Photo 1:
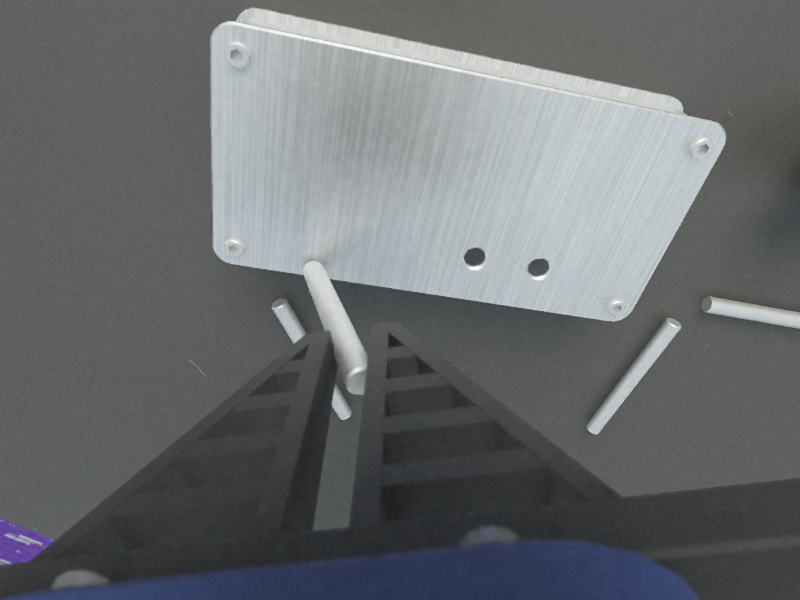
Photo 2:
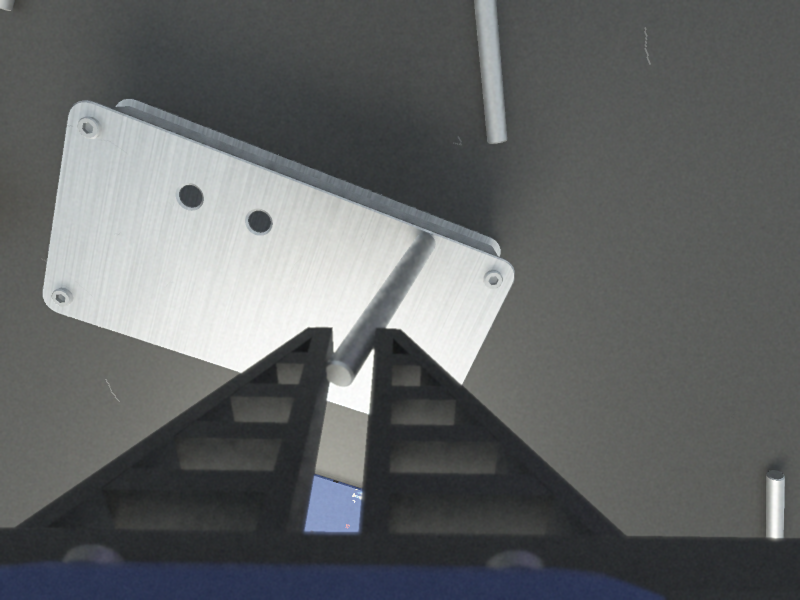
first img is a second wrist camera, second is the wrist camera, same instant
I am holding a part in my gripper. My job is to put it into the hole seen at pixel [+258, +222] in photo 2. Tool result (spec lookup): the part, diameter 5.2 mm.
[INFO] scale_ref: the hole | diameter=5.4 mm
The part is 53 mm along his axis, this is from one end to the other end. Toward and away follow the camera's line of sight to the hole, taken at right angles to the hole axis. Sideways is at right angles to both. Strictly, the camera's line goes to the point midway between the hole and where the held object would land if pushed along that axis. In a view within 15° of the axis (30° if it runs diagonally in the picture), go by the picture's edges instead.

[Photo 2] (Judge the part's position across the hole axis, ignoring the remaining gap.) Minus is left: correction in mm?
-38.6 mm
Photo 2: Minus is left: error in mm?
38.6 mm
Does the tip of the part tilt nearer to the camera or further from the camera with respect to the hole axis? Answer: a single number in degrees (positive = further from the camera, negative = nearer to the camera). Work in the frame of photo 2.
-15
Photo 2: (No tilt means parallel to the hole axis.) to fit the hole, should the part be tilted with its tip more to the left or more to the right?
left
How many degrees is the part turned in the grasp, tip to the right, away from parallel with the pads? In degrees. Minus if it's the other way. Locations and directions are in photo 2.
17
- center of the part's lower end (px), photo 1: (313, 270)
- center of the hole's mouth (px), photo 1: (475, 258)
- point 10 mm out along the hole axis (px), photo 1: (481, 281)
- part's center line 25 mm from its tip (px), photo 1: (331, 311)
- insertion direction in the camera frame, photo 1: [-0.02, -0.58, 0.82]
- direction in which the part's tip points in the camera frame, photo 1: [-0.29, -0.38, 0.88]
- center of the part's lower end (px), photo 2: (425, 242)
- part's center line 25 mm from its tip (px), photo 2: (393, 291)
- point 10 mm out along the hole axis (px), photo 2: (247, 232)
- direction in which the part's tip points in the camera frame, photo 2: [0.30, -0.48, 0.82]
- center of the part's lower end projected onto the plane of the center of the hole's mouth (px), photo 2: (425, 241)
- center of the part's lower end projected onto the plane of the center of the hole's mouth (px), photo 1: (313, 268)
